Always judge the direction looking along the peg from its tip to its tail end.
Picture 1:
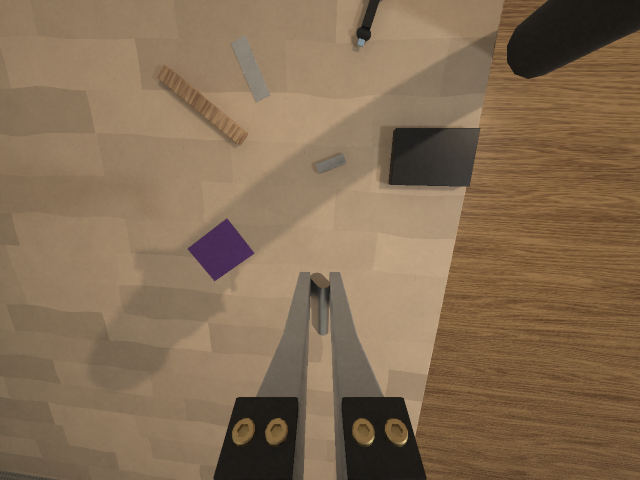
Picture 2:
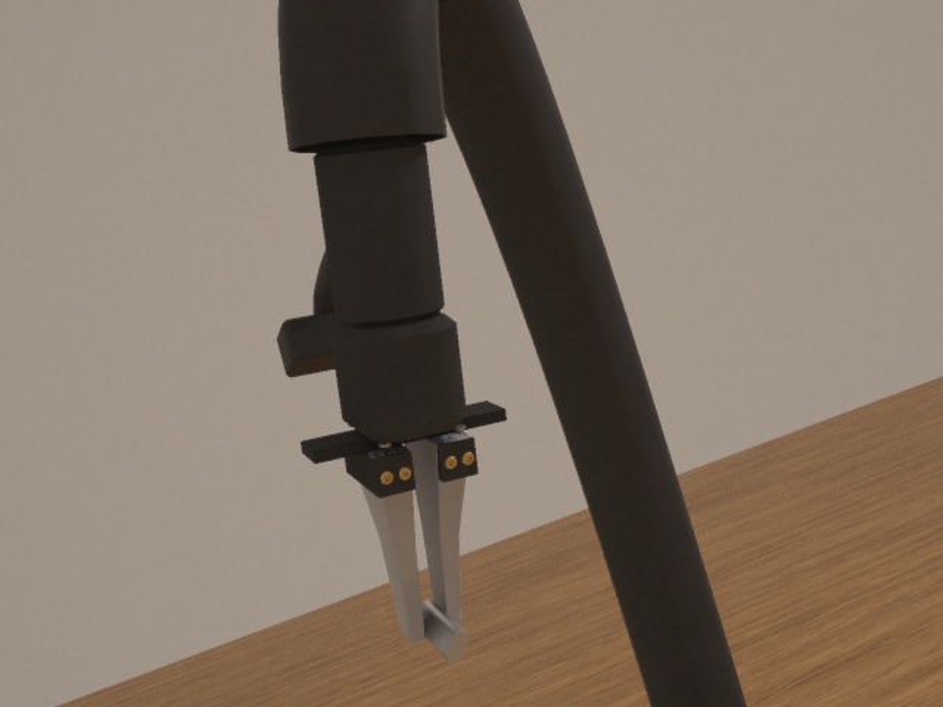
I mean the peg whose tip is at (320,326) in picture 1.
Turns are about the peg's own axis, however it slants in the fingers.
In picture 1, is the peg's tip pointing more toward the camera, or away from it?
away
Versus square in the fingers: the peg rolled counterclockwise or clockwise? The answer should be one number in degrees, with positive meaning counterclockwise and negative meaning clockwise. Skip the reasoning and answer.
-31
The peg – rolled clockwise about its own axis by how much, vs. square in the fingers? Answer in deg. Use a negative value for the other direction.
+31
